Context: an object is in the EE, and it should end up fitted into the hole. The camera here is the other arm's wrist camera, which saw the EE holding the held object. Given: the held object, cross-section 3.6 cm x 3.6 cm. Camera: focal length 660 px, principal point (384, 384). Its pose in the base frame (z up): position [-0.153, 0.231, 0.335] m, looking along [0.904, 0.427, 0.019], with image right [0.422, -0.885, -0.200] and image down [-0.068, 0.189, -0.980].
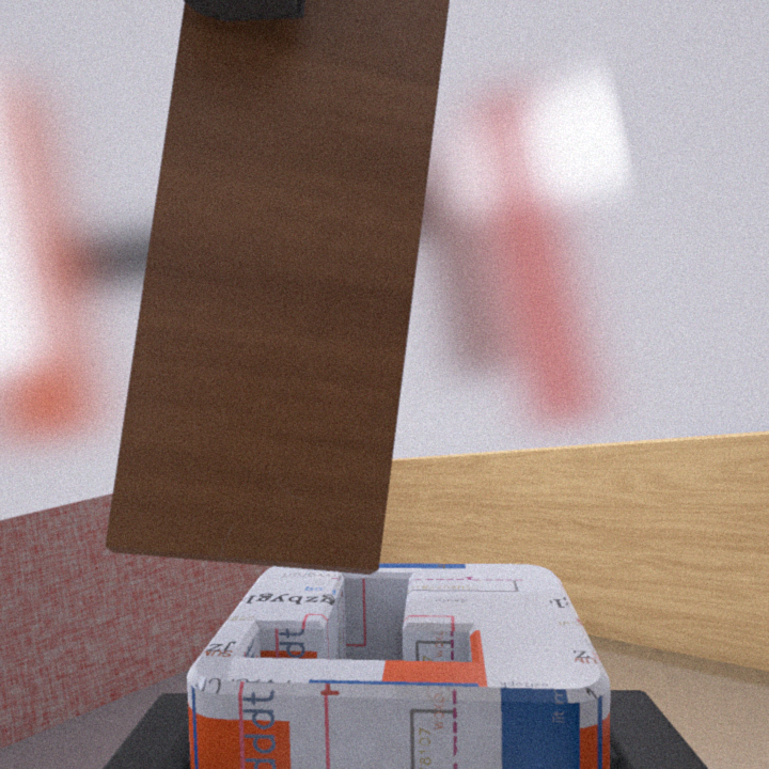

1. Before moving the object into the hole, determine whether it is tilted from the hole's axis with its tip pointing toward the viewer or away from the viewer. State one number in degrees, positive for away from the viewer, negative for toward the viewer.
-6
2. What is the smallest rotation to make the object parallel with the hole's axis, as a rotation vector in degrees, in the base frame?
[-5, -9, -2]
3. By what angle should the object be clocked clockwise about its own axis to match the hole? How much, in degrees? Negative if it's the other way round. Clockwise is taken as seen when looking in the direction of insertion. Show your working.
Across its tip, its midline runs from (139, 528) to (354, 548)
Matched to the hole, that would run from (147, 524) to (354, 553)
So it's rolled about 14° anticlockwise
Answer: 14
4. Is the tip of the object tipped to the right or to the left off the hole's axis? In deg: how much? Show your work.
Tip at (249, 538)
50 mm back along its center line: (291, 232)
If it were straight, that would be at (238, 221)
The difference has a component of 50.5 px to the right
At about 6.36 px/mm, that's 50.5 / 6.36 = 7.9 mm
Its rear end leans asin(7.9 / 50) = 9° that way, so its tip points to the left
Answer: 9 degrees left
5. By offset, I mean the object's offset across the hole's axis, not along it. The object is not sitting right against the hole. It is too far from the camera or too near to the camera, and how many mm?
Too near to the camera, by 11.0 mm.
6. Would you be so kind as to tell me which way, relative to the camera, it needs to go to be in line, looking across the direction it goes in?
Away from the camera
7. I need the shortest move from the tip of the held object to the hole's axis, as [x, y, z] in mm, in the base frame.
[19.6, -10.5, -2.1]
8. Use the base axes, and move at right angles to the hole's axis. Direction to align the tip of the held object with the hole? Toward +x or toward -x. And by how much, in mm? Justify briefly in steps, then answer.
Move to the right ≈ 19.4 mm, along [0.53, -0.83, -0.17]
Move away from the viewer ≈ 11.0 mm, along [0.85, 0.52, 0.10]
x: 19.4 × 0.53 + 11.0 × 0.85 = 19.6 mm
Answer: 19.6 mm +x
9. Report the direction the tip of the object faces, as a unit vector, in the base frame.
[-0.17, 0.28, -0.95]
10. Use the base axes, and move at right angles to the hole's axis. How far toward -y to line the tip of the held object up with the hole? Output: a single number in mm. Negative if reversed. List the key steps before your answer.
Move to the right ≈ 19.4 mm, along [0.53, -0.83, -0.17]
Move away from the viewer ≈ 11.0 mm, along [0.85, 0.52, 0.10]
y: 19.4 × -0.83 + 11.0 × 0.52 = -10.4 mm
Answer: 10.4
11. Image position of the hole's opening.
(366, 608)
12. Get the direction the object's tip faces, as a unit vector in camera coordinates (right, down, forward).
[-0.12, 0.99, -0.05]
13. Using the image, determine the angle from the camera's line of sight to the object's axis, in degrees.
79
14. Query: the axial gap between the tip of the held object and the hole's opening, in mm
17.4
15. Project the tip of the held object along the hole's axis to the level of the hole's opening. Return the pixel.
(253, 644)
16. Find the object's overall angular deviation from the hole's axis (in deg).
11
